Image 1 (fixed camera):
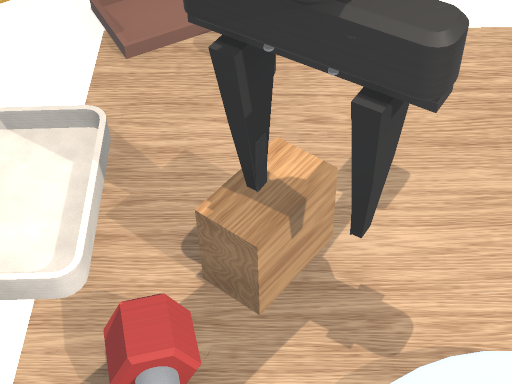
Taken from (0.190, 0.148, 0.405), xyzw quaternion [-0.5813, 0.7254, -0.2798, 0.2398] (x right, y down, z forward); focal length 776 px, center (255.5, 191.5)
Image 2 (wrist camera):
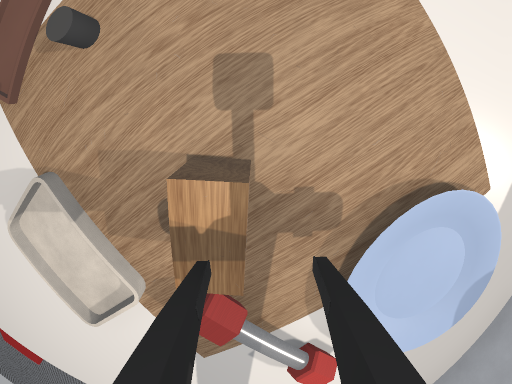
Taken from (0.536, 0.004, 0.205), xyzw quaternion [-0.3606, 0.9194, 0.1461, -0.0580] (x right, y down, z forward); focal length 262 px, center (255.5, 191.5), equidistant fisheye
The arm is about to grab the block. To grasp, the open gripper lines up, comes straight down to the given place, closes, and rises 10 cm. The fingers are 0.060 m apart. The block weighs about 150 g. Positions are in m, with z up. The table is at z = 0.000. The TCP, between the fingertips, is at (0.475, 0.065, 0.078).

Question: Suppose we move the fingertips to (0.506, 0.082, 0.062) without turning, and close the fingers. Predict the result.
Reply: It's held firmly, and lifts cleanly.

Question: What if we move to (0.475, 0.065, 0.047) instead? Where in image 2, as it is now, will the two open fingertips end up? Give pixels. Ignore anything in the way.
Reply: (217, 241) and (303, 238)

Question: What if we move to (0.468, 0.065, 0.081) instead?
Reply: (219, 276) and (321, 272)

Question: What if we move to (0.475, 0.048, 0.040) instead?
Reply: (234, 221) and (320, 218)

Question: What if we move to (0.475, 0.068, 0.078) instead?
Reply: (208, 269) and (309, 265)
